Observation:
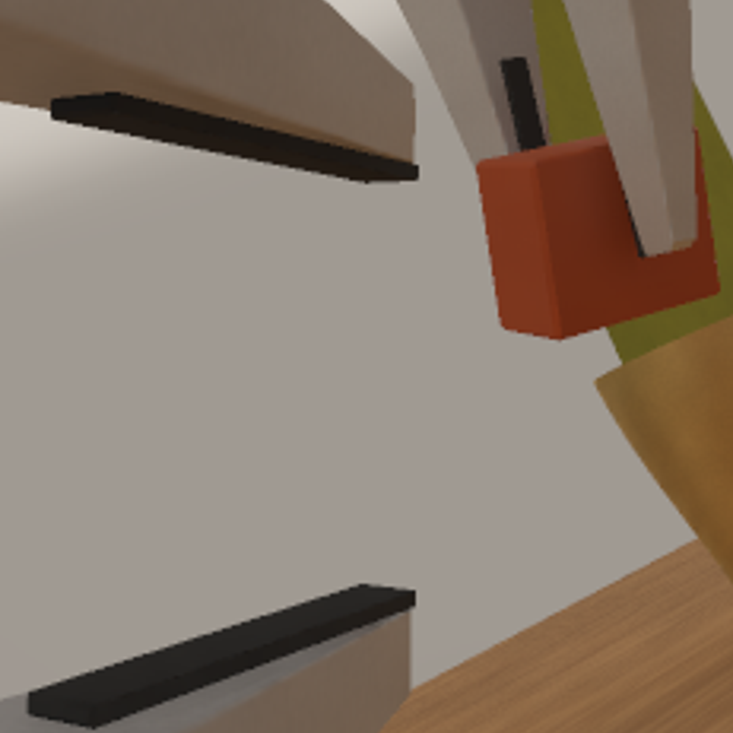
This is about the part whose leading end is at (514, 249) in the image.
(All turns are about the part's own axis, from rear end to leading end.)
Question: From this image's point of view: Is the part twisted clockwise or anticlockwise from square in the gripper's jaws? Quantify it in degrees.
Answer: Clockwise, 10.8°
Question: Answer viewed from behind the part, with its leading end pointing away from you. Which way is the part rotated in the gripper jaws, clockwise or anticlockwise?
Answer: Anticlockwise
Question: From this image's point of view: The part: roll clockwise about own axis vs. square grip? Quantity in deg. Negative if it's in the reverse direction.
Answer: 10.8
